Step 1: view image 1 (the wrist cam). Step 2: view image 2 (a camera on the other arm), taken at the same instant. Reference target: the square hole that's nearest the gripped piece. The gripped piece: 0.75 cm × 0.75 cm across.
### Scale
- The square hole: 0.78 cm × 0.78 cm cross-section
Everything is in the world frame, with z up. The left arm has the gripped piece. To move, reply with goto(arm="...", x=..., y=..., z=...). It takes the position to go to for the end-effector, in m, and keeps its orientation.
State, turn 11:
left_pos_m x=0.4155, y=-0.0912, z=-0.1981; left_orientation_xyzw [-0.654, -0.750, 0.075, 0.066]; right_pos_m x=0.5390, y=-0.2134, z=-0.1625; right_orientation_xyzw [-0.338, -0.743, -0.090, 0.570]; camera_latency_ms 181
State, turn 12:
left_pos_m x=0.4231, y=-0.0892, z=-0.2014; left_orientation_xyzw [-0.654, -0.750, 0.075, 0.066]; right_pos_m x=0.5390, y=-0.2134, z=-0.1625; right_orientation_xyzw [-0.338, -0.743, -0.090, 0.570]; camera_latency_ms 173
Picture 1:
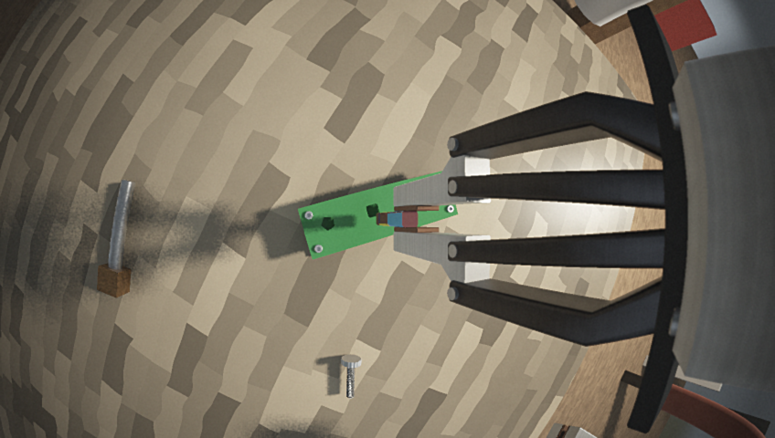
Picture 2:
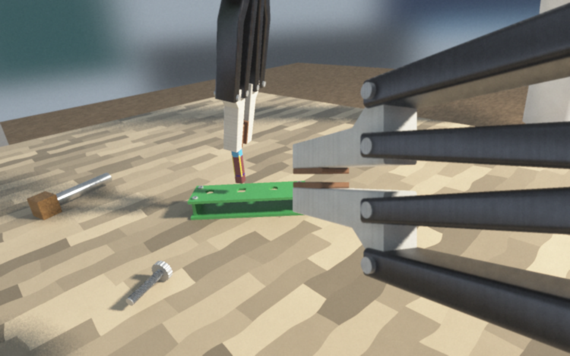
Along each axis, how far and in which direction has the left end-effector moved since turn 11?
x=0.0076, y=0.0020, z=-0.0033
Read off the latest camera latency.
173 ms
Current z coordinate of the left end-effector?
-0.2014 m
